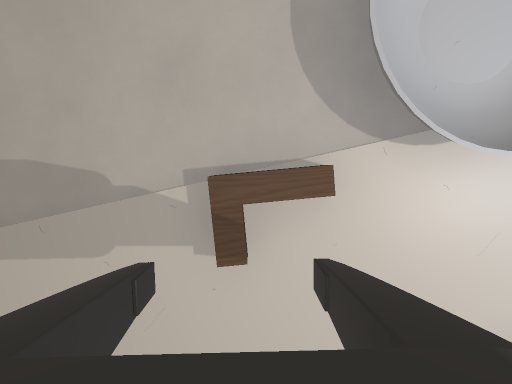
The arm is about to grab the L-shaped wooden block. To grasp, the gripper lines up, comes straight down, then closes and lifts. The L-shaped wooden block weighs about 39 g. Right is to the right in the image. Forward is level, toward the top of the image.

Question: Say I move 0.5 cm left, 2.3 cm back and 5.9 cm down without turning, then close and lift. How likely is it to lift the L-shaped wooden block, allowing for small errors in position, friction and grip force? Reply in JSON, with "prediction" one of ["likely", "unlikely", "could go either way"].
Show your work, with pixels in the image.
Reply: Open fingertips: (174, 278) and (289, 276)
Their height above the table: 1.0 cm
Way in: clear.
Between the pads: nothing. They close 0.4 cm to the side of it.
Answer: {"prediction": "unlikely"}
